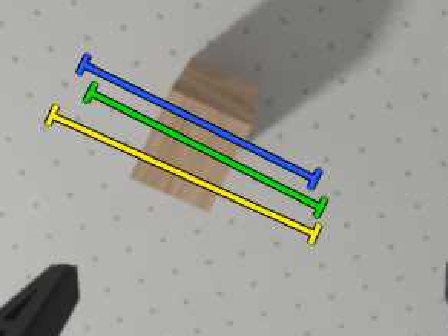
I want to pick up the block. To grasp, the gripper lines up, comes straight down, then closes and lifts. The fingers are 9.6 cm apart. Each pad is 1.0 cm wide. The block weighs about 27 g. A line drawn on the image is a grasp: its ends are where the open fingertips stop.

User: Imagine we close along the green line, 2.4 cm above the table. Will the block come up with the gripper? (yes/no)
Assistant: yes
